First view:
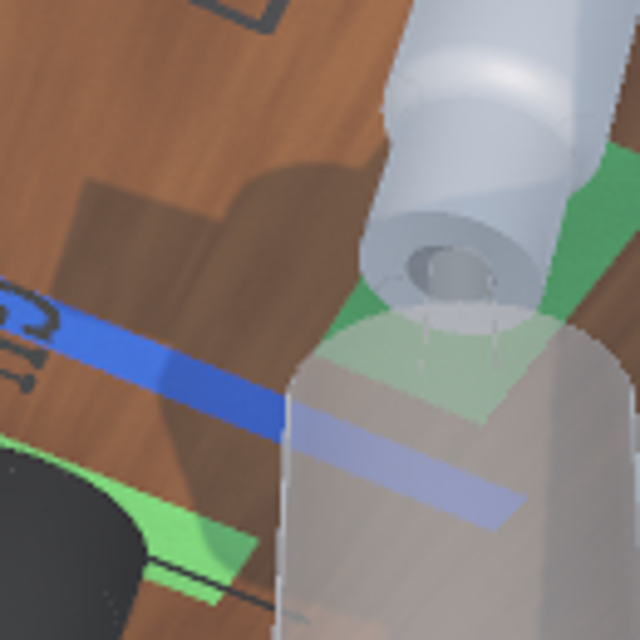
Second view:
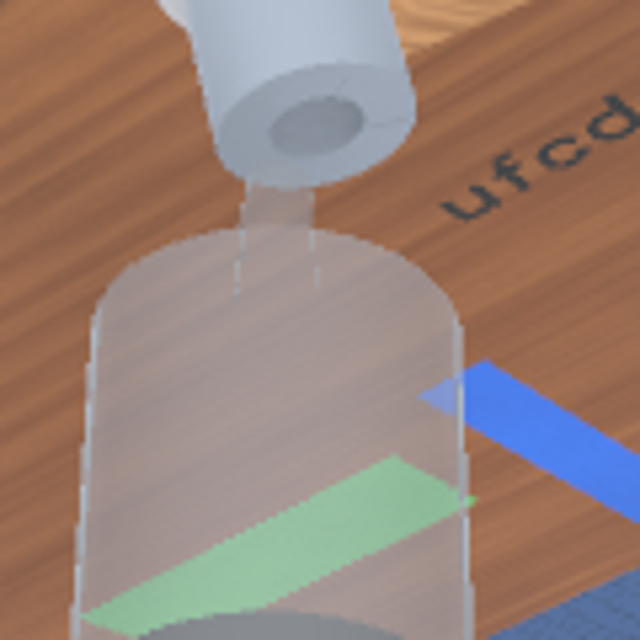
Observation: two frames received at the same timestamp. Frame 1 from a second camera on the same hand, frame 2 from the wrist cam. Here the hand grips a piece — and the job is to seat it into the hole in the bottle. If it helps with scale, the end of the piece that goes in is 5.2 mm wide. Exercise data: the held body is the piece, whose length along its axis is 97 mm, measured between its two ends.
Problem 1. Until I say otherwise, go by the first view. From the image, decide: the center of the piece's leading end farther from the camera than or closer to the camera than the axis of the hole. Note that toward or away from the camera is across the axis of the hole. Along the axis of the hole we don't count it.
closer
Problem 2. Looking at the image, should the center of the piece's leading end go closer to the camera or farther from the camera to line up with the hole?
farther
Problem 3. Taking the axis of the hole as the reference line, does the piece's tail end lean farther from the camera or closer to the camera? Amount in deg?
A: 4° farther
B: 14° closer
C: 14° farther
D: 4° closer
D
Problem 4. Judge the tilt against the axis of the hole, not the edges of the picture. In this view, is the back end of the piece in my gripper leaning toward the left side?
No
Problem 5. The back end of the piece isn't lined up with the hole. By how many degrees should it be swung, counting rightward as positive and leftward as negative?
-12°
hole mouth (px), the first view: (450, 274)
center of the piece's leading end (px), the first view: (459, 266)
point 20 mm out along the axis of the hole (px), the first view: (381, 511)
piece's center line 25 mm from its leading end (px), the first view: (461, 576)
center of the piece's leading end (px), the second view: (278, 182)
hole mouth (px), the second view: (317, 127)
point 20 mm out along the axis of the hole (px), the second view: (386, 394)
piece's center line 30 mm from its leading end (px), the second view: (272, 588)
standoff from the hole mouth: 2.0 mm
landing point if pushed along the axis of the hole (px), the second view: (271, 157)
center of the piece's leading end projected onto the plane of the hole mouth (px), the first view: (466, 243)
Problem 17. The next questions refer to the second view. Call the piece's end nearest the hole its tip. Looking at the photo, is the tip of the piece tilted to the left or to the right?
To the right.
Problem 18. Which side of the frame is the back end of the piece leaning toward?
Left
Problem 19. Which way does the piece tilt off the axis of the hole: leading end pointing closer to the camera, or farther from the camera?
farther
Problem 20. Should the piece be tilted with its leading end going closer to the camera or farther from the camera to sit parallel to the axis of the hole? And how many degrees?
closer, 7°
